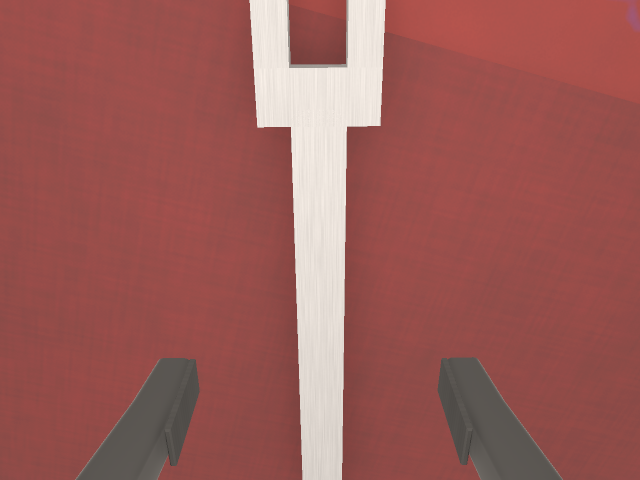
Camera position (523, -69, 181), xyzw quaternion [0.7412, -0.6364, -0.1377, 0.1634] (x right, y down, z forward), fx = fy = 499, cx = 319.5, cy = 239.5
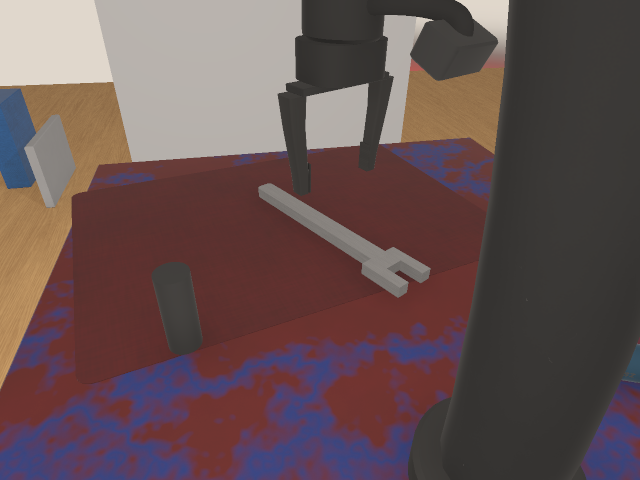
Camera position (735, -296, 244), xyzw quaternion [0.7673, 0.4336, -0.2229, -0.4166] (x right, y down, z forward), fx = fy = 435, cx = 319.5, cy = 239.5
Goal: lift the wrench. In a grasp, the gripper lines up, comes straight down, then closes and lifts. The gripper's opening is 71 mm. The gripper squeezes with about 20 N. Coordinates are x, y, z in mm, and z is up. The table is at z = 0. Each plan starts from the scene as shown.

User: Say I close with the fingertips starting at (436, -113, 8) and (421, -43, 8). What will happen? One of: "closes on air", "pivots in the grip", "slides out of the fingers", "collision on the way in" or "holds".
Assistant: holds

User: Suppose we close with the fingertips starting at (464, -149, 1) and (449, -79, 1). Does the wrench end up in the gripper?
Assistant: No

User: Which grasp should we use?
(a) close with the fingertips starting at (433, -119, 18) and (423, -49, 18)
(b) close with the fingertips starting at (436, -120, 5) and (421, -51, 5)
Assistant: (b)

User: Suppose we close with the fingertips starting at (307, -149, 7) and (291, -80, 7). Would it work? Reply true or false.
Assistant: false

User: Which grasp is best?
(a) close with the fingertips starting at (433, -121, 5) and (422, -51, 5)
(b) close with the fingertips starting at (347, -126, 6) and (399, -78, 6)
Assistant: (a)

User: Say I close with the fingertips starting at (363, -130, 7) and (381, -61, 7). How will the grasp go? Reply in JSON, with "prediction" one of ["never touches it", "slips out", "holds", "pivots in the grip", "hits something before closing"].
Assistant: {"prediction": "pivots in the grip"}

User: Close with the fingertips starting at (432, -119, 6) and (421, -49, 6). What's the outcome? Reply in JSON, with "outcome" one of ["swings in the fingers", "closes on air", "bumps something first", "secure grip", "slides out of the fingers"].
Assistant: {"outcome": "secure grip"}

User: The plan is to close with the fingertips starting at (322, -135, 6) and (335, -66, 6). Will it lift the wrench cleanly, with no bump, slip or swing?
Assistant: No.
